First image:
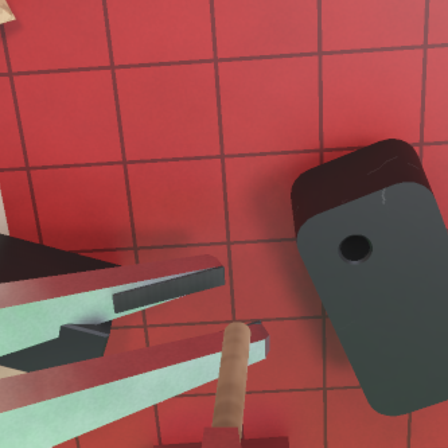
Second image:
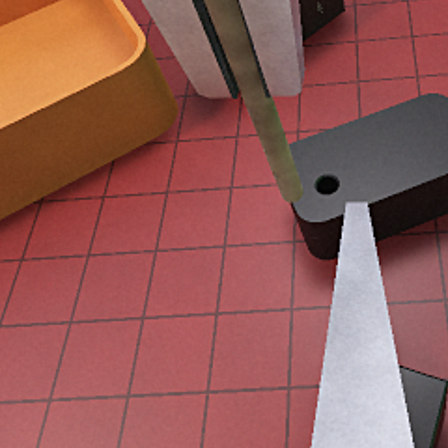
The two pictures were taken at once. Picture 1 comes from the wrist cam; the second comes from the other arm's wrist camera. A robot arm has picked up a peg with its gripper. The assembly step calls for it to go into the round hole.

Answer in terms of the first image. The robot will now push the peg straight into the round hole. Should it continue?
No. Swing the peg's rear end 4° to the right, pivoting on its tip. Move the peg 26.8 mm to the right and 5.7 mm away from the viewer. Then guide it straight in.
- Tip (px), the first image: (237, 331)
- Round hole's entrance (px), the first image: (355, 249)
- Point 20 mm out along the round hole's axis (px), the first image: (365, 295)
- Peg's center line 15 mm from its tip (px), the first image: (232, 376)
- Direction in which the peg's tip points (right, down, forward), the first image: [0.09, -0.53, 0.84]
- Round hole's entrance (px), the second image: (327, 184)
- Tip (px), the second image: (292, 193)
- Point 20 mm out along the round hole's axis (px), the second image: (318, 144)
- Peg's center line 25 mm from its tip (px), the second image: (270, 132)
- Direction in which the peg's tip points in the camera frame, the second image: [0.10, 0.54, 0.84]
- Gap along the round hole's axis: 36.7 mm
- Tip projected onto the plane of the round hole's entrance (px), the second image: (314, 264)
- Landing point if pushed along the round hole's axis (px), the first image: (236, 242)
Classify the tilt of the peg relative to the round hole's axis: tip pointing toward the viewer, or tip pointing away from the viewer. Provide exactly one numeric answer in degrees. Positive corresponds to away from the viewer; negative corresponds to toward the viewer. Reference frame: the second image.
4
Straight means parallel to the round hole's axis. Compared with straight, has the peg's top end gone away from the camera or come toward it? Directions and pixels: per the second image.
Toward
